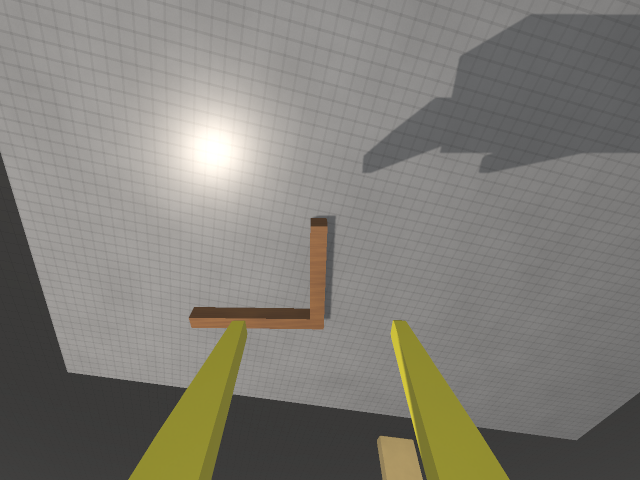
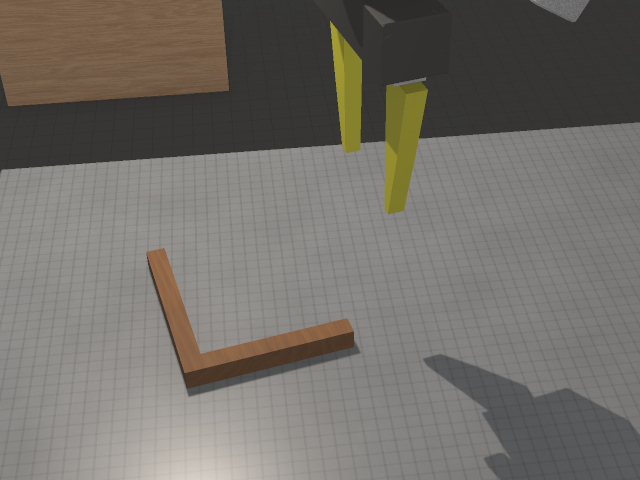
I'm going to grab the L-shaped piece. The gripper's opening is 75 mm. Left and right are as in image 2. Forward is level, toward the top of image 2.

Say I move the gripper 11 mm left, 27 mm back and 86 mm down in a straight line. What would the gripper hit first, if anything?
Nothing
